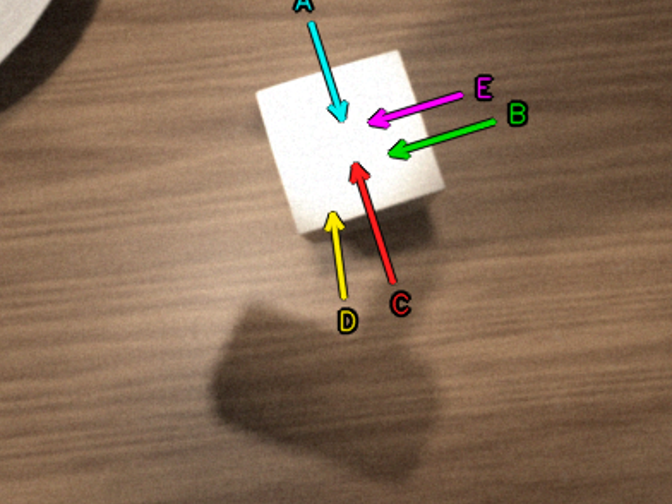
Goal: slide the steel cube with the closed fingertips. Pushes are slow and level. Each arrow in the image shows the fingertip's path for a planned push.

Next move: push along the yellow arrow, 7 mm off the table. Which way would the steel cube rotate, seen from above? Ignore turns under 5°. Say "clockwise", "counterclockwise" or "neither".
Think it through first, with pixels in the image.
The push goes from (343, 297) to (332, 214).
In the image, it goes mostly up.
The center of mass is at (351, 156). Projected to the push's height, it's at (352, 165).
The push's line passes left of the center of mass.
Pushing up, left of the center of mass, turns it clockwise.
Answer: clockwise
